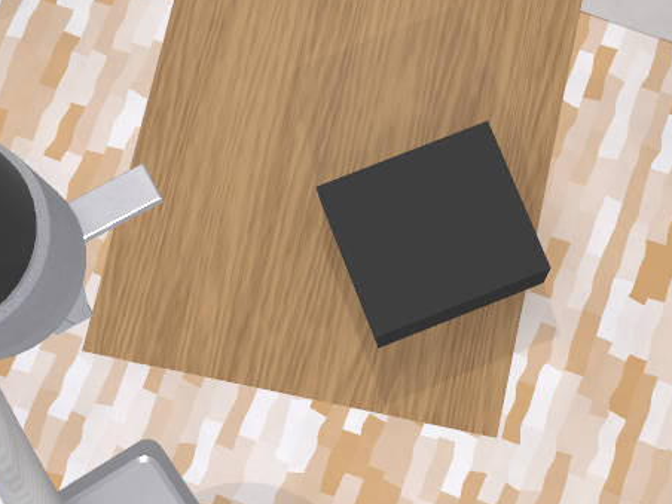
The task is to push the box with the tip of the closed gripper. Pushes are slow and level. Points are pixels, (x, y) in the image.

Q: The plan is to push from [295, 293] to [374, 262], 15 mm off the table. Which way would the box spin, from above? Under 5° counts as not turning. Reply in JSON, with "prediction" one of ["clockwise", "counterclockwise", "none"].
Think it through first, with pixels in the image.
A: In the image, it goes mostly right.
The center of mass is at [432, 236].
The push's line passes through the center of mass.
Pushing right, through the center of mass, slides it with almost no turn.
Answer: {"prediction": "none"}
